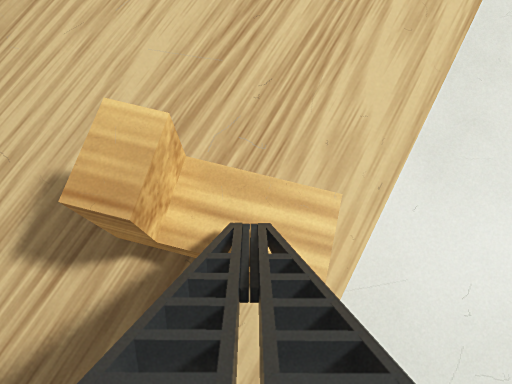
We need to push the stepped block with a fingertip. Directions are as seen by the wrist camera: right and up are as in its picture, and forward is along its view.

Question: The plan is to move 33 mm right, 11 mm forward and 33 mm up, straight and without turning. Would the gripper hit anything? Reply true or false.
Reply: false

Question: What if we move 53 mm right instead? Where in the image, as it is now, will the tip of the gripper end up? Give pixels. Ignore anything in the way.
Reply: (406, 229)

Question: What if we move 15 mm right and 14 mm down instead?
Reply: (295, 270)
